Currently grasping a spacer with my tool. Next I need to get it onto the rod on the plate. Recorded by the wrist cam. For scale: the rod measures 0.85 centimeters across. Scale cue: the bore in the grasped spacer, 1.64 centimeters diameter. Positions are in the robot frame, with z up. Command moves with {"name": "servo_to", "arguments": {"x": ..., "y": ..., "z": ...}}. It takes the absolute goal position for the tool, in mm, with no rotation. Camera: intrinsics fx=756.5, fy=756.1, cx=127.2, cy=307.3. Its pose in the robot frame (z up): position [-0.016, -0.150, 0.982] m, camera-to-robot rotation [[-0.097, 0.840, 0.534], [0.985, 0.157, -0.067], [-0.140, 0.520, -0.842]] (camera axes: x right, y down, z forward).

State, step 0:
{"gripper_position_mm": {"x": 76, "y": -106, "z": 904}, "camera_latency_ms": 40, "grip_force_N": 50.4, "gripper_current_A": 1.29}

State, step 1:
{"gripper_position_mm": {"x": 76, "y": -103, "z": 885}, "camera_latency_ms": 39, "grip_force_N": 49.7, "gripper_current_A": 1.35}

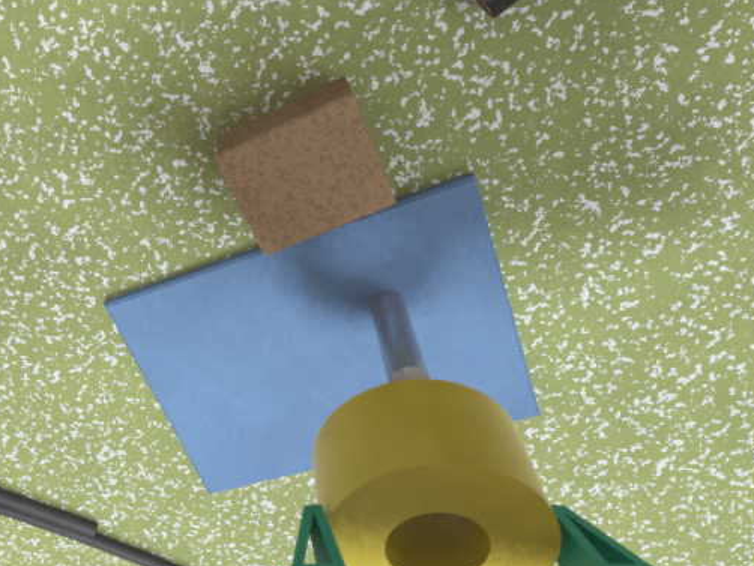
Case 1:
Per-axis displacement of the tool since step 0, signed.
{"x": 0, "y": 3, "z": -19}
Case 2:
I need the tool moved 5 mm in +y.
{"name": "servo_to", "arguments": {"x": 76, "y": -98, "z": 885}}
